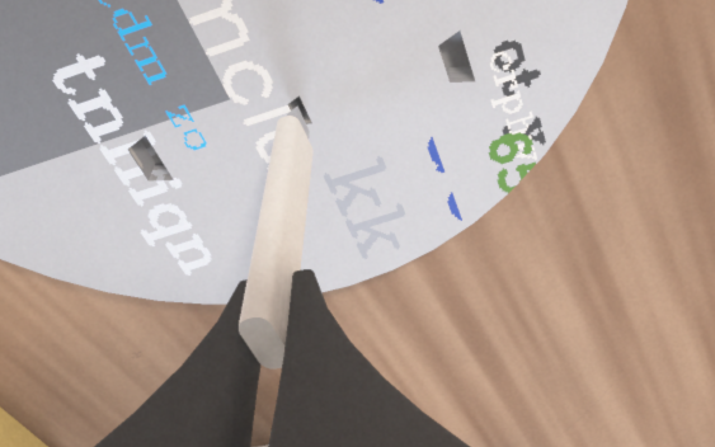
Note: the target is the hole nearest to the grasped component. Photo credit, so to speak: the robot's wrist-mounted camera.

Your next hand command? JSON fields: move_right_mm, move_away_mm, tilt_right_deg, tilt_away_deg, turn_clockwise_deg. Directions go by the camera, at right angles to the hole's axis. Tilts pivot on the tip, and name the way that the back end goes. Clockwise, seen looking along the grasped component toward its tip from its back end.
{"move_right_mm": 0.0, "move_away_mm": 0.0, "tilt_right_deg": 0, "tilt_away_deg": 0, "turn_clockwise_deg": 0}
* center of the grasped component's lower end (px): (297, 120)
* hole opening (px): (299, 112)
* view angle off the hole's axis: 25°
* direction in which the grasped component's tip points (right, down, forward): [-0.11, -0.67, 0.73]
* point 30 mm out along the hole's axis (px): (283, 223)
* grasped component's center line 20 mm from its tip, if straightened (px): (287, 191)
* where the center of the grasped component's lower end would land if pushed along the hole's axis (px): (299, 112)
